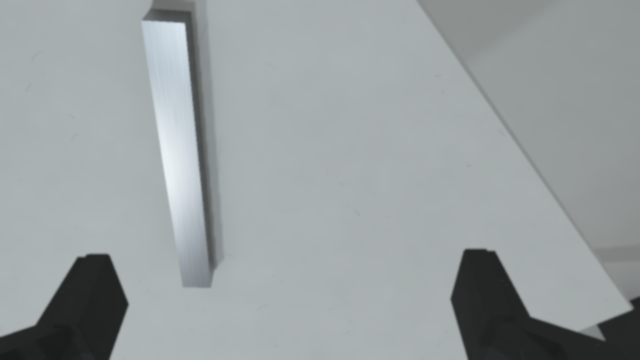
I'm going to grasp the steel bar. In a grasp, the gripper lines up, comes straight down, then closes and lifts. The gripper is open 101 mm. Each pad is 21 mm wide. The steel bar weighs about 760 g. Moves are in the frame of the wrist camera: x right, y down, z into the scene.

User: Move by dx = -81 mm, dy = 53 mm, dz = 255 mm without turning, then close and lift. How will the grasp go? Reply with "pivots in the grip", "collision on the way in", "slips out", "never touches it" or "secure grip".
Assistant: pivots in the grip
